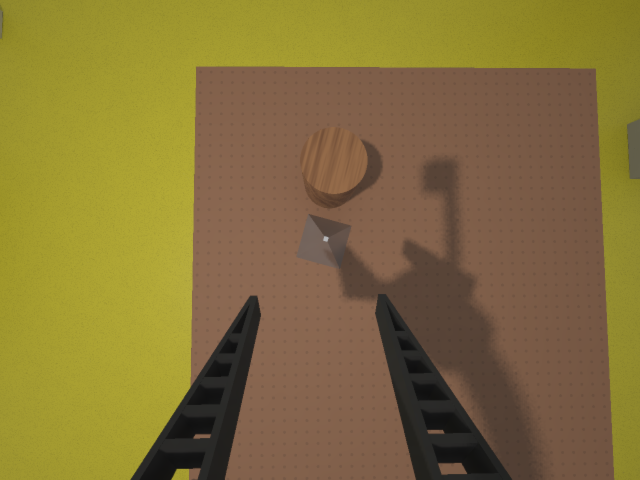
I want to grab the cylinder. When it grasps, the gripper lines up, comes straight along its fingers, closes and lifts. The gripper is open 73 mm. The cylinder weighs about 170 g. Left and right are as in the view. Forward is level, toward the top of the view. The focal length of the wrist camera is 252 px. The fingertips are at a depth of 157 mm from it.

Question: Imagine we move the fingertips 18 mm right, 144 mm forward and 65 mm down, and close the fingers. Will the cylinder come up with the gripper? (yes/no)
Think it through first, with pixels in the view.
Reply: Open fingertips: (297, 129) and (378, 128)
Their height above the table: 98 mm
Way in: clear.
Between the pads: nothing. They close 11 mm short of it.
Answer: no

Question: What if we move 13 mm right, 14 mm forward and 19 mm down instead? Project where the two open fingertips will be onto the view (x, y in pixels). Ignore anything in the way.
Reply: (284, 278) and (388, 277)

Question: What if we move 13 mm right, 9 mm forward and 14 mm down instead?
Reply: (283, 288) and (391, 286)

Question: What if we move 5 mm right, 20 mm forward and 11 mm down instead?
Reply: (271, 271) and (380, 270)

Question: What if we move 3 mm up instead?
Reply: (258, 306) and (377, 305)

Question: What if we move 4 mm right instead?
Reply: (265, 305) and (382, 304)

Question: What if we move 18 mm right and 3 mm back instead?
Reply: (287, 311) and (404, 309)

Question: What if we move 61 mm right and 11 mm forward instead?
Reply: (358, 287) and (474, 285)

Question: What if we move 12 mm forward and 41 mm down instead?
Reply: (271, 278) and (364, 277)
